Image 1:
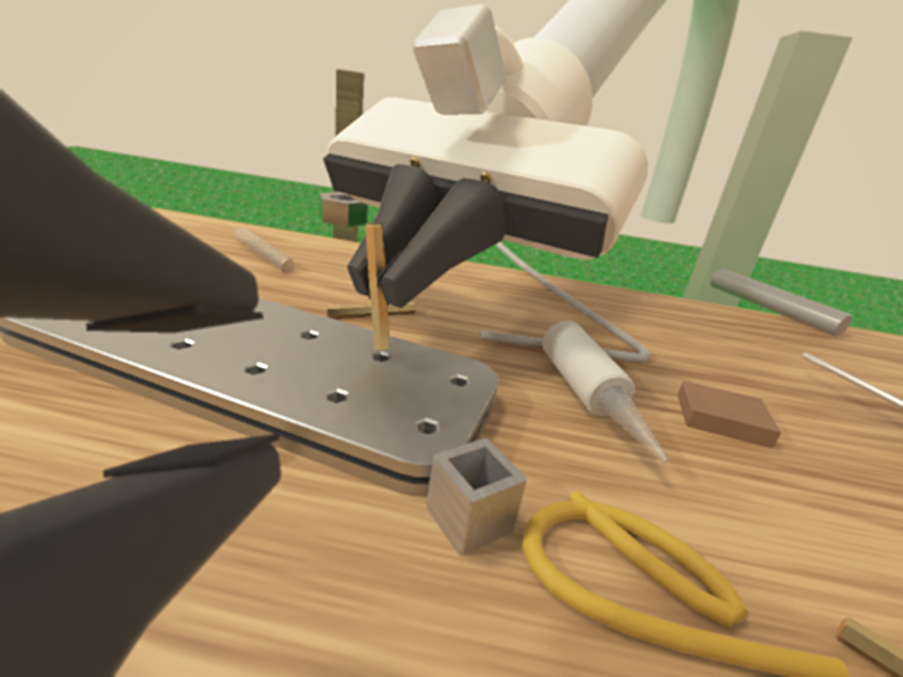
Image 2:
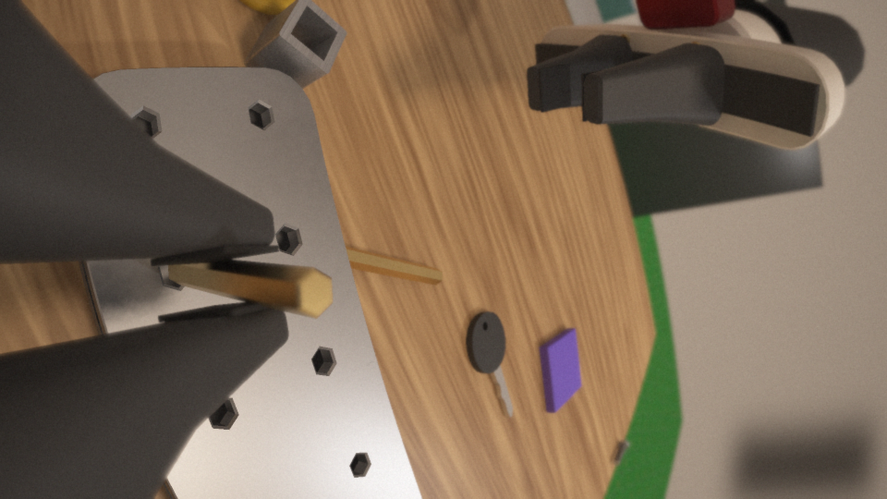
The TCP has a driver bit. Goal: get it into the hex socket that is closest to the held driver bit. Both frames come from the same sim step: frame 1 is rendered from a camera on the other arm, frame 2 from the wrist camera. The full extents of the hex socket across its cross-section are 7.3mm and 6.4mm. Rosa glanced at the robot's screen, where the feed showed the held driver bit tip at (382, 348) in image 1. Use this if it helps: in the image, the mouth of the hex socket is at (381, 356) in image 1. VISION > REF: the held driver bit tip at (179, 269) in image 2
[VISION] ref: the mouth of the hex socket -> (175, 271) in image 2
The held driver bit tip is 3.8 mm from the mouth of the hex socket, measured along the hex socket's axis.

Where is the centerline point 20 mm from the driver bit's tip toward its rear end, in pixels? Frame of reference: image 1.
(379, 300)
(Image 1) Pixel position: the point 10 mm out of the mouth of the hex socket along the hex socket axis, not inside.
(382, 334)
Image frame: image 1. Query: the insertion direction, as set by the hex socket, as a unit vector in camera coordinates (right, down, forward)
[-0.13, 0.89, 0.44]
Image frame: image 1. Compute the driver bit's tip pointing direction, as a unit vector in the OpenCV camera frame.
[0.00, 0.92, 0.39]
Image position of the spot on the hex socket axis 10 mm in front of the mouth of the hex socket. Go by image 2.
(190, 267)
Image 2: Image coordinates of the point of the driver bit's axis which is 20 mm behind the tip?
(218, 276)
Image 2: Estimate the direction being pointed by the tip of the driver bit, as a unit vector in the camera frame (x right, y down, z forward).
[-0.81, -0.01, 0.58]
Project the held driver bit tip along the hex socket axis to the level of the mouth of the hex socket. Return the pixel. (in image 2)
(174, 271)
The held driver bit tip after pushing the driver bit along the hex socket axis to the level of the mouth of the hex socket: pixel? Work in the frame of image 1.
(381, 356)
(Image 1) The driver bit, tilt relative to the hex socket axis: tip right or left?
right
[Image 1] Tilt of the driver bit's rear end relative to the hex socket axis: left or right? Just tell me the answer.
left
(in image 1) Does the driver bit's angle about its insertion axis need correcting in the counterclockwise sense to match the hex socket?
Yes.
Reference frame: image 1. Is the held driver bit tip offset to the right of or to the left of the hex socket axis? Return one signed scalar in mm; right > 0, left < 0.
0.2
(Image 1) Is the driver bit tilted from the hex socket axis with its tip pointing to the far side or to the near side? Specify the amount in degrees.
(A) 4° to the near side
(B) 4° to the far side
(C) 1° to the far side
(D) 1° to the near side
A
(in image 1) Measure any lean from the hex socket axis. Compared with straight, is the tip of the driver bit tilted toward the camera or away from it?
The tip is tilted 4° toward the camera.
